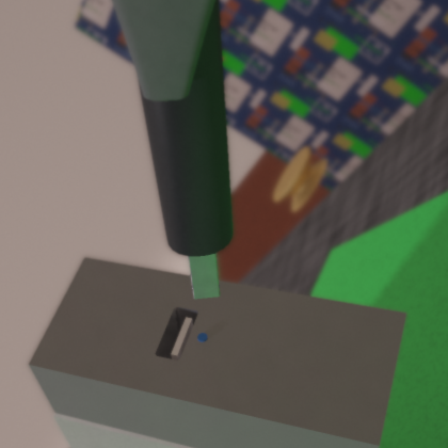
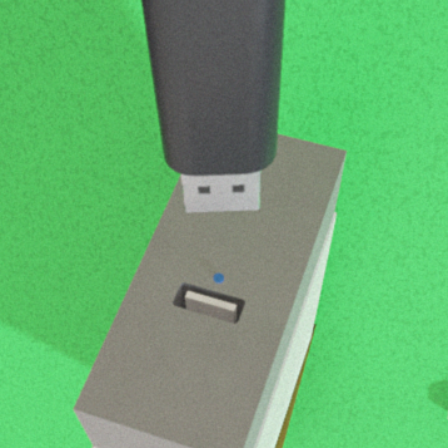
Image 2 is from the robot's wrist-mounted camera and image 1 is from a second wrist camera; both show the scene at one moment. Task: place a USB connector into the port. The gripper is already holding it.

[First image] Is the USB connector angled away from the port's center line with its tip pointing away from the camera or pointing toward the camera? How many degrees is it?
toward, 1 degree
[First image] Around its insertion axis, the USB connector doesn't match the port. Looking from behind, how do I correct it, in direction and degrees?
Clockwise by 20°
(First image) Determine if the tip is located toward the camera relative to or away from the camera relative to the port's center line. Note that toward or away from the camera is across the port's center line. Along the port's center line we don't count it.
toward
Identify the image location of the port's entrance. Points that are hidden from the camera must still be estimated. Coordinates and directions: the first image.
(177,332)
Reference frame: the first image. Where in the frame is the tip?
(205,272)
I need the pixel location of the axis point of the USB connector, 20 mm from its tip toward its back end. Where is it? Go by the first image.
(194,179)
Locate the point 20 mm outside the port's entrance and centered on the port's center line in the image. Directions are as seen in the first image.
(164,265)
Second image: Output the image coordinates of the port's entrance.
(208,302)
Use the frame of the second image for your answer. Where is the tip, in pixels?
(221,200)
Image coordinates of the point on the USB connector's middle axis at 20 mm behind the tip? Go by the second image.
(218,108)
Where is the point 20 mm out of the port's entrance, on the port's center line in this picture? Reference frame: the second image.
(204,238)
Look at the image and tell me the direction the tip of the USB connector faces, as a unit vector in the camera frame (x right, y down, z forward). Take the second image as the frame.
[0.04, 0.42, 0.91]
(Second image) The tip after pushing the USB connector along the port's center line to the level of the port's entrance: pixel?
(223,269)
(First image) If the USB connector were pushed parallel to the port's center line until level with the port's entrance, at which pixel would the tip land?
(213,341)
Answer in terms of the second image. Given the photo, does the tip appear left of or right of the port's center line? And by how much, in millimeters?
right, 3.0 mm
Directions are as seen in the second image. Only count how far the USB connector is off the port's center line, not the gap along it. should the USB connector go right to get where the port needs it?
no
